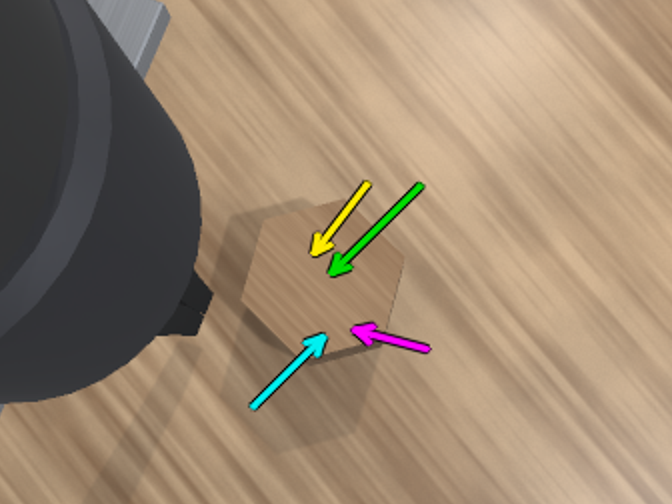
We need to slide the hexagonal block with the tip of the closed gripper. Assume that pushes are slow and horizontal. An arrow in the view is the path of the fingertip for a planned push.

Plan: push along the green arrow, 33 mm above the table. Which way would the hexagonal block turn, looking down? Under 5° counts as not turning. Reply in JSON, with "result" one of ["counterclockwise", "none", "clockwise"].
{"result": "none"}
